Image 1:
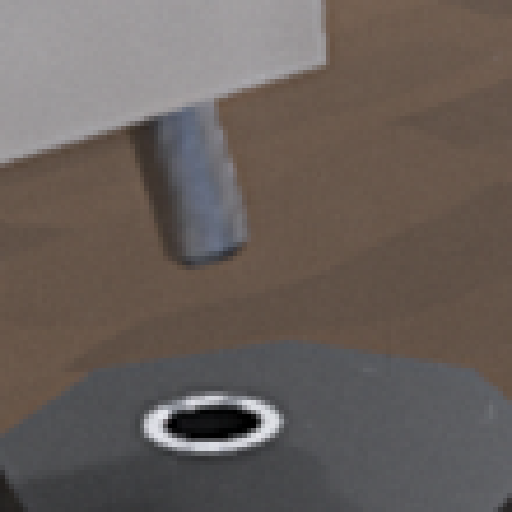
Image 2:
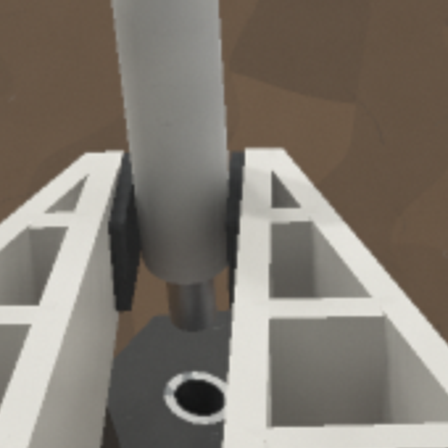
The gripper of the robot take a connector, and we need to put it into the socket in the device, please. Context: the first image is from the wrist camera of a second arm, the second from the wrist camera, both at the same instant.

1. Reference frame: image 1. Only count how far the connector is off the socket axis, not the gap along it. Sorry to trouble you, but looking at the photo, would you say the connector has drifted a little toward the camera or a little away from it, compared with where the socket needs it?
away
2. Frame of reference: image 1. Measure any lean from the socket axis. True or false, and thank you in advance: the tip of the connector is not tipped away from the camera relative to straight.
True
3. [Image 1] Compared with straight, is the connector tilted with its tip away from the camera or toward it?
It's tilted with its tip toward the camera.
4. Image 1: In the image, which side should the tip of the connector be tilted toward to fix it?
Left
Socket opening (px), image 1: (212, 423)
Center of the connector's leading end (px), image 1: (211, 256)
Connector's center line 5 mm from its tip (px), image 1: (189, 178)
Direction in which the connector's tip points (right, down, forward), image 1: [0.24, 0.90, 0.38]
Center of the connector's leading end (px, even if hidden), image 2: (193, 318)
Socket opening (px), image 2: (199, 397)
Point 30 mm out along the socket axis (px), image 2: (249, 199)
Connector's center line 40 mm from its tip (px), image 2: (168, 40)
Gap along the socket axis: 0.0095 m
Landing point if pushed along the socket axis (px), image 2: (180, 377)
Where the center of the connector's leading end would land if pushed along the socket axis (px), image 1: (218, 399)
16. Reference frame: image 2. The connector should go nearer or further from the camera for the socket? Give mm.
Nearer, 2.6 mm.
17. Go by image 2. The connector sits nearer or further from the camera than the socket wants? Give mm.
Further, 2.6 mm.
